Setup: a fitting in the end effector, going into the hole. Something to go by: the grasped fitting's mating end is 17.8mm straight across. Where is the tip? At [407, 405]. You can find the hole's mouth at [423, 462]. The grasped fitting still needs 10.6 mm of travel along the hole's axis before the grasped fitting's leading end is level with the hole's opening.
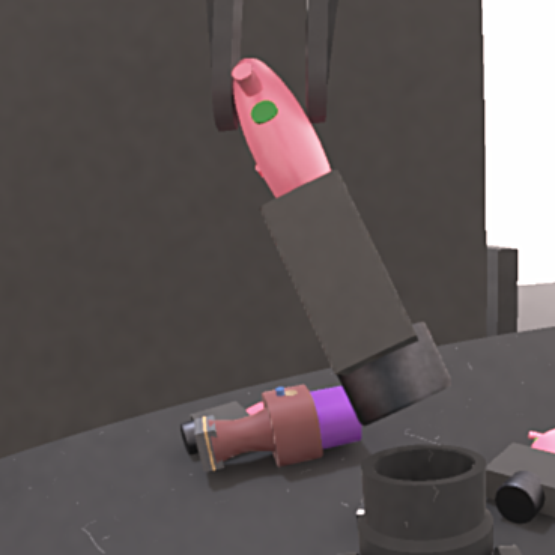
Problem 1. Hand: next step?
Tilt the fitting's back end 23° to the right and 11° toward the viewer, pivoting on its tip. Shift the fitting 2.5 mm to the right. Then guide it straight in.
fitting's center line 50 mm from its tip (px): [295, 166]
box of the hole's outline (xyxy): [373, 447, 473, 480]
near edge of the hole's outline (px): [424, 480]
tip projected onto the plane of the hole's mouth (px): [409, 463]
